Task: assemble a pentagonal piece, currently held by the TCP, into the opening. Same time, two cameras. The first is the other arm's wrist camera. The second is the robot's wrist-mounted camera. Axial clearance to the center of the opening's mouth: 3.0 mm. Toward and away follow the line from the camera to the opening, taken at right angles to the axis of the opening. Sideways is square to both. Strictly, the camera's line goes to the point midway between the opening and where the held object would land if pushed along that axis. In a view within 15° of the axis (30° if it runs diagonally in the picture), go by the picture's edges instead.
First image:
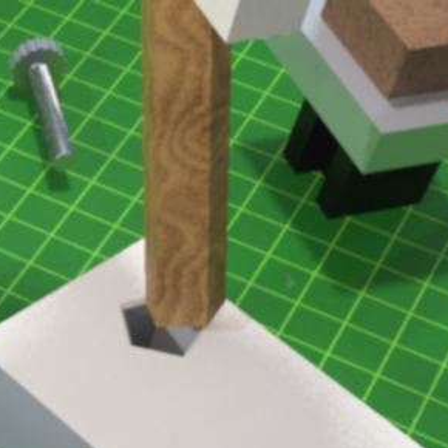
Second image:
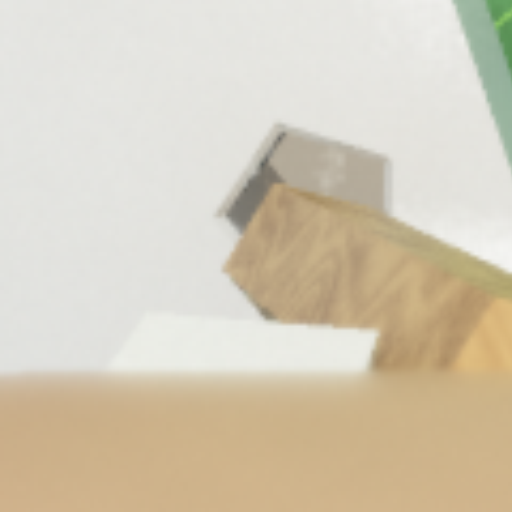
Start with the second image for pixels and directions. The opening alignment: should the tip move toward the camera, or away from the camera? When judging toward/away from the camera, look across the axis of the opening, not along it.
toward
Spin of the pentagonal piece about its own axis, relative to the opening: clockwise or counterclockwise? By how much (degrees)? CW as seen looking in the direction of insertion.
1 degree counterclockwise
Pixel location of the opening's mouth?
(312, 217)
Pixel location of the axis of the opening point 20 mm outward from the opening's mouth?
(275, 278)
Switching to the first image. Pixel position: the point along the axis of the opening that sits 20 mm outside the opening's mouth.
(195, 234)
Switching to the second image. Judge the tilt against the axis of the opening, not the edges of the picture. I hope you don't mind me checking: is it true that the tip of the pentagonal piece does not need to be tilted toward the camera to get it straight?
No
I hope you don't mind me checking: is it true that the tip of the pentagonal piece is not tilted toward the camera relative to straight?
Yes
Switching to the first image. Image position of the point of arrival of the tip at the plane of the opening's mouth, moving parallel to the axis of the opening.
(179, 321)
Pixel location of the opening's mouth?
(163, 324)
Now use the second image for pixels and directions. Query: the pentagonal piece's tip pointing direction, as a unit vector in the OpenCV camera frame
[-0.26, -0.23, 0.94]
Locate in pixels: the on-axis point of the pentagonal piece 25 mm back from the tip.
(368, 304)
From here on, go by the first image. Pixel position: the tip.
(184, 308)
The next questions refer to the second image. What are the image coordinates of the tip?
(306, 262)
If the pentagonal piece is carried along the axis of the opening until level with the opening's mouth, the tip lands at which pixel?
(311, 253)
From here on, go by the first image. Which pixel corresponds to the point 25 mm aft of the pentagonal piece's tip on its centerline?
(184, 171)
